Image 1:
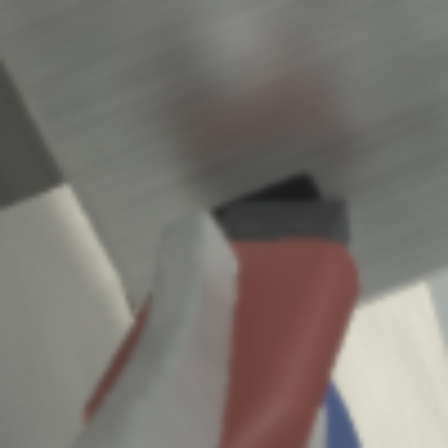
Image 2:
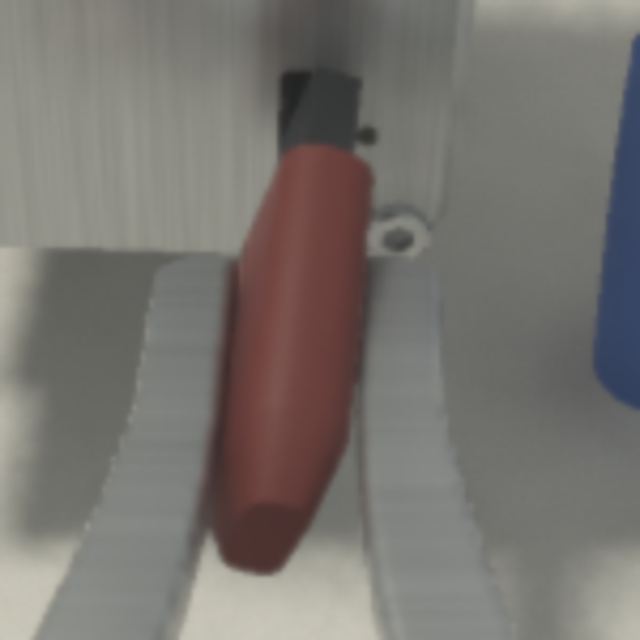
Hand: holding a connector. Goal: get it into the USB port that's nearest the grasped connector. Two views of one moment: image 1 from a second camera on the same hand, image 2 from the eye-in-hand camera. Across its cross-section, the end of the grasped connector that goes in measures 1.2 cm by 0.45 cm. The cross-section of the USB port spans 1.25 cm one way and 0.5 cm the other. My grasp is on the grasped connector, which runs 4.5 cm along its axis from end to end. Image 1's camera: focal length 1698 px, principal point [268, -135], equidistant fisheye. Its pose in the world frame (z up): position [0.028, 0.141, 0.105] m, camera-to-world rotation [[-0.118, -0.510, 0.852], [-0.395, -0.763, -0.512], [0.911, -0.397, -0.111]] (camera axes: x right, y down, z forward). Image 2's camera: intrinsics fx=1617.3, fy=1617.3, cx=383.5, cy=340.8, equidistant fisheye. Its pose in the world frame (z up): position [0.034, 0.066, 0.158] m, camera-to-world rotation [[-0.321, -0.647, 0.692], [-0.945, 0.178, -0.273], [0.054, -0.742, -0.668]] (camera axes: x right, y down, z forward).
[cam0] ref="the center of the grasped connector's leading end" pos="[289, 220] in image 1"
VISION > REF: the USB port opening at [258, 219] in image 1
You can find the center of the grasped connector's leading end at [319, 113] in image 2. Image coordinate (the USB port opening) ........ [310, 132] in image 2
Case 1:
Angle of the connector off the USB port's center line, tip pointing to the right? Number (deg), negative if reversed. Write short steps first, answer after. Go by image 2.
Tip at [319, 113]
30 mm back along its center line: [285, 379]
If it were straight, that would be at [307, 331]
The difference has a component of 20.3 px to the left
At about 12.72 px/mm, that's 20.3 / 12.72 = 1.6 mm
Its back end leans asin(1.6 / 30) = 3° that way, so its tip points to the right
=> 3

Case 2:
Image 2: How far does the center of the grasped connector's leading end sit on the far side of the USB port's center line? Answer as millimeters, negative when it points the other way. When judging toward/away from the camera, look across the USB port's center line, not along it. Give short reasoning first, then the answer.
Image 2: tip at [319, 113], USB port at [310, 132]
Image 1: tip at [289, 220], USB port at [258, 219]
Let g be the gap along the axis, d the offset away from image 2's camera, and s the offset to the right in image 2
s ≈ 0.7 mm
In image 2 it looks -1.8 mm out along the axis: 0.57 g + 0.82 d = -1.8
In image 1 it looks 3.1 mm across the axis (right is positive): -0.9 d + 0.43 s = 3.1
Solving: g = 1.3 mm, d = -3.1 mm
=> -3.1

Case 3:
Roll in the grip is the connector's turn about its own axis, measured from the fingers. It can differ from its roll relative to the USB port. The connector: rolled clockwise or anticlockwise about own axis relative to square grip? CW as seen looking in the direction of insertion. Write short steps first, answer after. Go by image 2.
Across its tip, its midline runs from [296, 107] to [342, 120]
Square in the fingers, that would run from [295, 112] to [344, 114]
So it's rolled about 19° clockwise
=> clockwise

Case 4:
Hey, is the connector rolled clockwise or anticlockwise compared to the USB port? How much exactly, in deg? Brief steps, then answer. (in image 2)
Across its tip, its midline runs from [296, 107] to [342, 120]
Matched to the USB port, that would run from [295, 112] to [344, 115]
So it's rolled about 17° clockwise
=> 17° clockwise

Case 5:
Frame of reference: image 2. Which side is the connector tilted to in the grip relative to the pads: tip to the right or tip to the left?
right

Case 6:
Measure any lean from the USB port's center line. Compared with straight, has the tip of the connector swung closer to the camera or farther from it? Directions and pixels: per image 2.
closer

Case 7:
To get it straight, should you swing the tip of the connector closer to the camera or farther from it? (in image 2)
farther
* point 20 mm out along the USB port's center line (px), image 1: [254, 315]
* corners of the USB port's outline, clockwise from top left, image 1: [192, 221], [305, 175], [326, 217], [213, 261]
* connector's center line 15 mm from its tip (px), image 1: [257, 293]
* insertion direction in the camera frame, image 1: [0.01, -0.24, 0.97]
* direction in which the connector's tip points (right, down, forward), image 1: [0.21, -0.26, 0.94]
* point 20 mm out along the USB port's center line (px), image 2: [302, 268]
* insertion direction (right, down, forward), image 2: [0.00, -0.67, 0.74]
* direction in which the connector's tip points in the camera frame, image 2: [0.07, -0.80, 0.60]
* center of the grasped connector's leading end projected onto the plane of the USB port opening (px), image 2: [320, 106]
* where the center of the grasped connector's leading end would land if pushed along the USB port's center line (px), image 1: [289, 214]

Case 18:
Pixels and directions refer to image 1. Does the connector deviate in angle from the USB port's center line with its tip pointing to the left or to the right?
right

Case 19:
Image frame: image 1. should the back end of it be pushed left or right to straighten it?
right

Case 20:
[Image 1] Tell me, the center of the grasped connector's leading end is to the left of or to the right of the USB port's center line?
right

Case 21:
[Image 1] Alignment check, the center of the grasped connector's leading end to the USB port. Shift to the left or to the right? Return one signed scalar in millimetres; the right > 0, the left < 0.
-3.1
